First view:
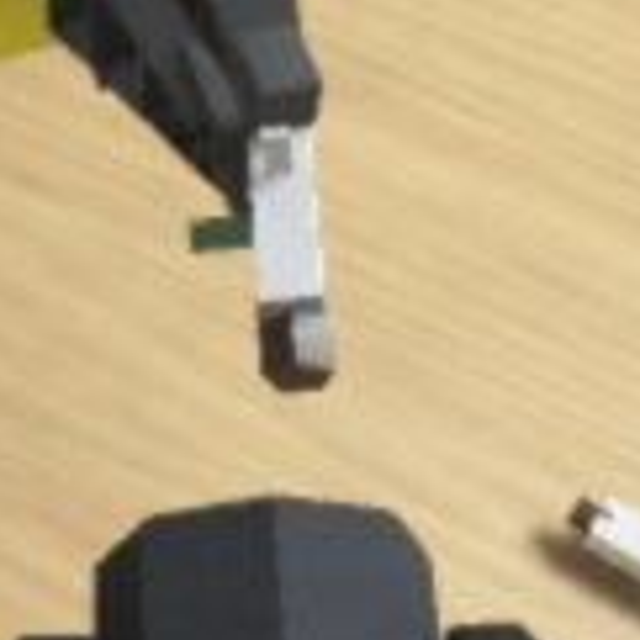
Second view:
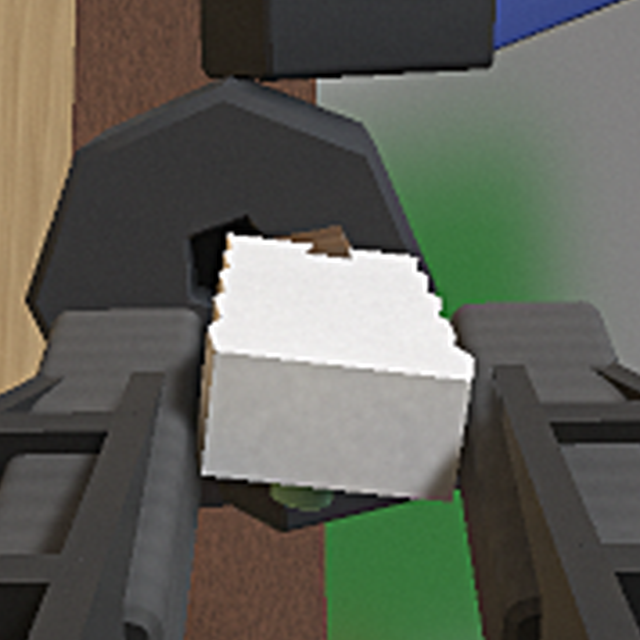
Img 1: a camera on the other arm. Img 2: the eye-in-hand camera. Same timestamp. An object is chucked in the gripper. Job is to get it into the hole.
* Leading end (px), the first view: (299,380)
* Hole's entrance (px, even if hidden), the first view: (285,550)
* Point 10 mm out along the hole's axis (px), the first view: (278,465)
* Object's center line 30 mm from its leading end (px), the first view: (279,151)
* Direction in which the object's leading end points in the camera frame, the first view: [0.02, 0.89, -0.46]
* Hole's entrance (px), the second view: (231,267)
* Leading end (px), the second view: (314,276)
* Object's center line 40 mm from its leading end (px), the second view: (335,425)
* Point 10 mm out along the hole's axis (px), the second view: (227,289)
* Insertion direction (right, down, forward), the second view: [-0.03, -0.26, 0.96]
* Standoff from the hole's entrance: 17.0 mm
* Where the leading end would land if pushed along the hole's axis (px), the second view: (311,240)
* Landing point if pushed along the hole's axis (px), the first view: (312,527)

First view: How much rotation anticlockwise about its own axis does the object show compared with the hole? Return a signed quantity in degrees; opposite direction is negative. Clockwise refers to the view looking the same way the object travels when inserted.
-9

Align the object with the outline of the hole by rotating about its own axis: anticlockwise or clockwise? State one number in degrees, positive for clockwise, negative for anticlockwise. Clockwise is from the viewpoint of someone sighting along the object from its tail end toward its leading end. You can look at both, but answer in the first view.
-9

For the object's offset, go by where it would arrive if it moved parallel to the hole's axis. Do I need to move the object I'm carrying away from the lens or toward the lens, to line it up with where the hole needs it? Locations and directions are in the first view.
I need to move it away from the lens.

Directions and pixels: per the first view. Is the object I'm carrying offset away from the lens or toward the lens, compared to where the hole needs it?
It's offset toward the lens.
